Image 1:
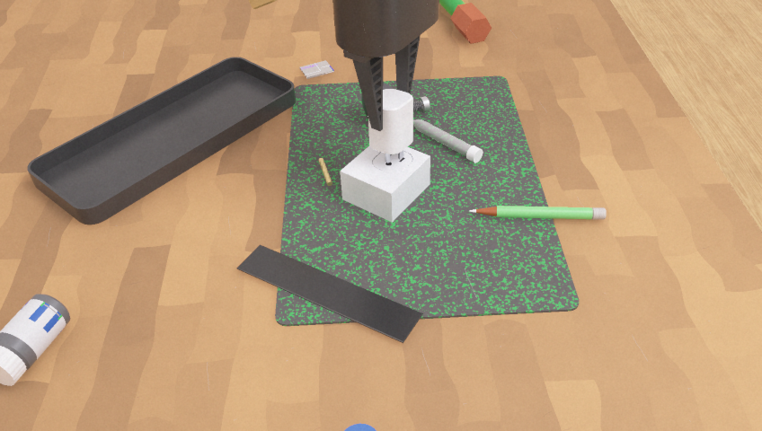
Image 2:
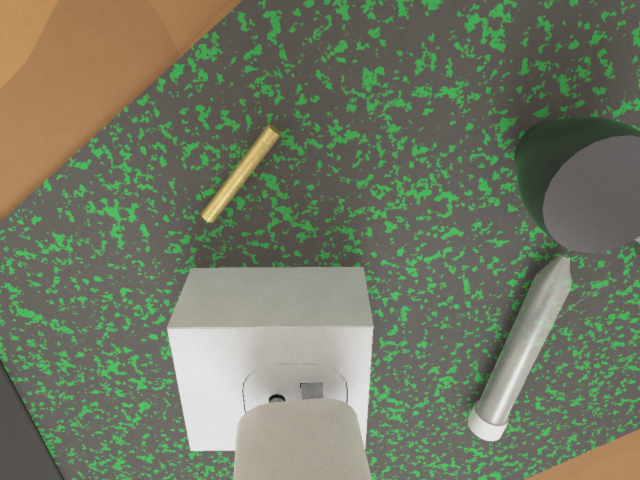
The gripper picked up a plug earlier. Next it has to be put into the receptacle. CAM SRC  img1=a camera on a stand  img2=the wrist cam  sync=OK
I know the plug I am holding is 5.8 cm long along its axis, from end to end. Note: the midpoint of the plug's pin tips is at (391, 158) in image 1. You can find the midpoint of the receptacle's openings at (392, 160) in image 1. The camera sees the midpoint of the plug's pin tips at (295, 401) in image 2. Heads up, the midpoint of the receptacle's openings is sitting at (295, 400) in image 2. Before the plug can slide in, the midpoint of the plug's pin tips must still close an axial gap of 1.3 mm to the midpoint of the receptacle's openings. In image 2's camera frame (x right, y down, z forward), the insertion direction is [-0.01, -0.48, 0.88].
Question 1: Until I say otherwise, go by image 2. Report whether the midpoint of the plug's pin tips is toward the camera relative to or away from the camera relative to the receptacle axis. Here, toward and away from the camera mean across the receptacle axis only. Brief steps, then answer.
Image 2: tip at (295, 401), receptacle at (295, 400)
Image 1: tip at (391, 158), receptacle at (392, 160)
Let g be the gap along the axis, d the offset away from image 2's camera, and s the offset to the right in image 2
s ≈ 0.0 mm
In image 2 it looks 0.3 mm out along the axis: 0.73 g + 0.68 d = 0.3
In image 1 it looks 1.4 mm out along the axis: 0.79 g - 0.38 d + 0.49 s = 1.4
Solving: g = 1.3 mm, d = -1.0 mm
So: toward
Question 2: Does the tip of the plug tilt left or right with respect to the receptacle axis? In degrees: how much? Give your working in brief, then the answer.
Tip at (295, 401)
20 mm back along its center line: (299, 452)
If it were straight, that would be at (293, 456)
The difference has a component of 6.2 px right
At about 3.58 px/mm, that's 6.2 / 3.58 = 1.7 mm
Its back end leans asin(1.7 / 20) = 5° that way, so its tip points left
So: left, 5°
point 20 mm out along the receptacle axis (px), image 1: (392, 141)
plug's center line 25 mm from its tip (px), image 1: (391, 133)
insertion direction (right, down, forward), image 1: [0.02, 0.74, 0.67]
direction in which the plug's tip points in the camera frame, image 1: [0.03, 0.81, 0.59]
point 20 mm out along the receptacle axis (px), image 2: (293, 454)
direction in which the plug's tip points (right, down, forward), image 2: [-0.10, -0.42, 0.90]
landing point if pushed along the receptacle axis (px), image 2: (295, 397)
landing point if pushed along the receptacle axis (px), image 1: (391, 159)
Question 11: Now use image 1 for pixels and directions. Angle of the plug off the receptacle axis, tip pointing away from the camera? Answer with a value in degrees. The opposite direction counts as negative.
-6
